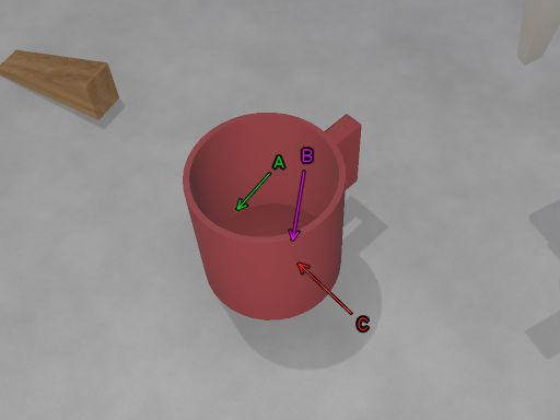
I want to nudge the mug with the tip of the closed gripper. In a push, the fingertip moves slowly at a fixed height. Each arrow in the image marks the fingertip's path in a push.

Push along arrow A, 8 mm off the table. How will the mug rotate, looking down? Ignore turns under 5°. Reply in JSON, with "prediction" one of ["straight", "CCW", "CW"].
{"prediction": "CCW"}
